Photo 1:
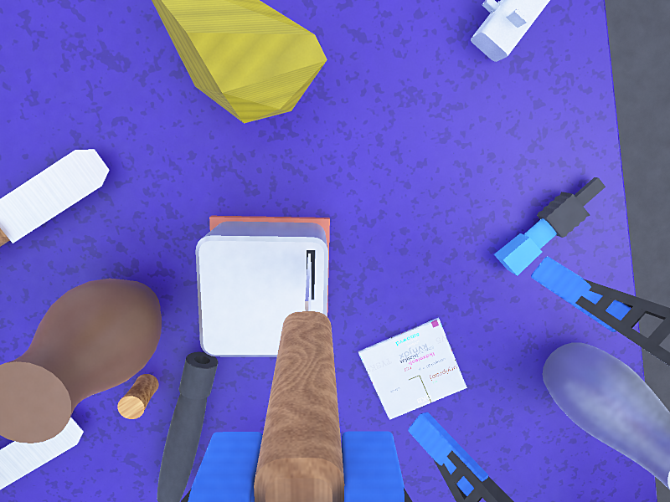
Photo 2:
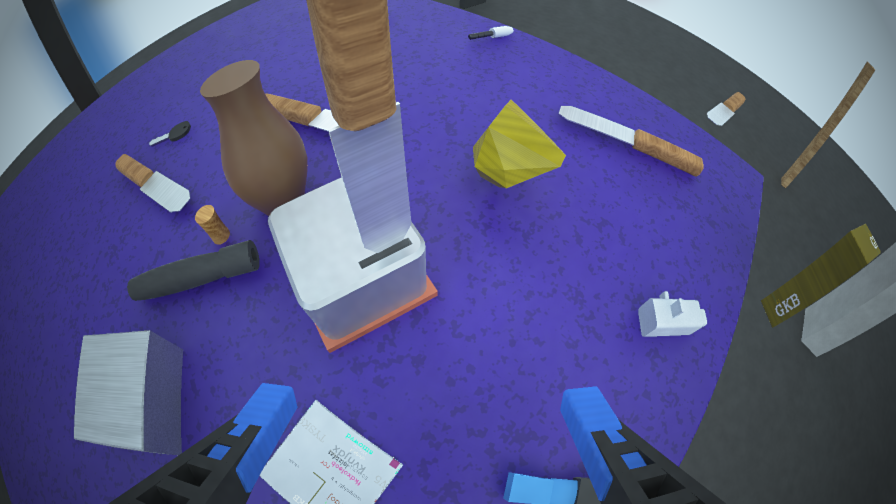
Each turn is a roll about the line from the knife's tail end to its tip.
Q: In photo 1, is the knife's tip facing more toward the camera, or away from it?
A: away
